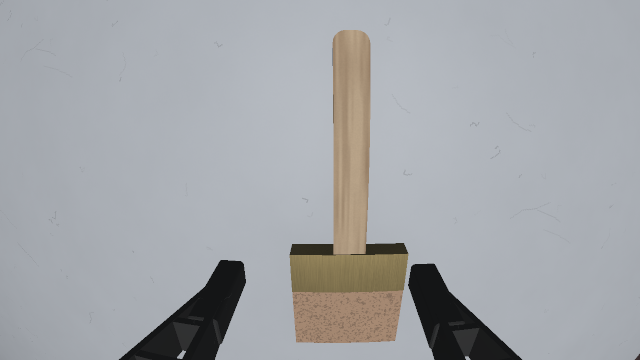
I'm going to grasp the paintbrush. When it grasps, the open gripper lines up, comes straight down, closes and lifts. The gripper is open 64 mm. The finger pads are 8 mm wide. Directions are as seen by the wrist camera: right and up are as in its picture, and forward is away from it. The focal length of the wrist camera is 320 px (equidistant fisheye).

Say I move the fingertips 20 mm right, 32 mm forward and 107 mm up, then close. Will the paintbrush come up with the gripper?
Yes.
